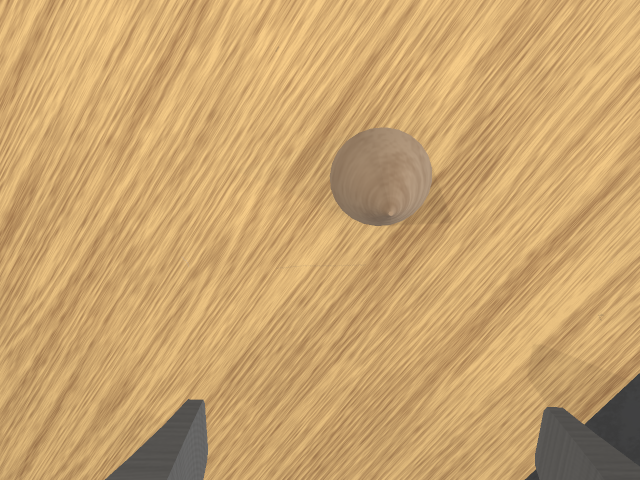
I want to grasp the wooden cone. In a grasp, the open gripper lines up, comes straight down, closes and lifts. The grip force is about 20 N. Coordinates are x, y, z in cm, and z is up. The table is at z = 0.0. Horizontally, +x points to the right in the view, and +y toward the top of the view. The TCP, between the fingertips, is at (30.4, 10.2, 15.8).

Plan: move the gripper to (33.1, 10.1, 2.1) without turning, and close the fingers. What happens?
It's held firmly, and lifts cleanly.

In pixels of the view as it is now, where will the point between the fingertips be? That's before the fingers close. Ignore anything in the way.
(414, 200)
